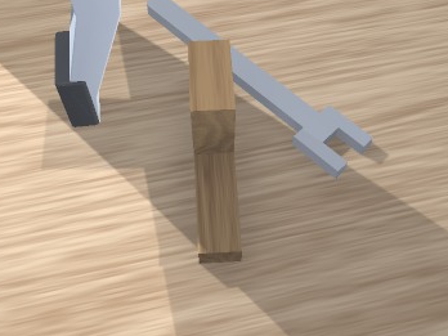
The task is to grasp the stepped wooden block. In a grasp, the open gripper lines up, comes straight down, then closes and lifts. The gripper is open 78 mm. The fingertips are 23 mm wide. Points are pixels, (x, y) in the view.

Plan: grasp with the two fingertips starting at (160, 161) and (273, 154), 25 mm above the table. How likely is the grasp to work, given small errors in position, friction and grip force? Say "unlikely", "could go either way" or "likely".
likely
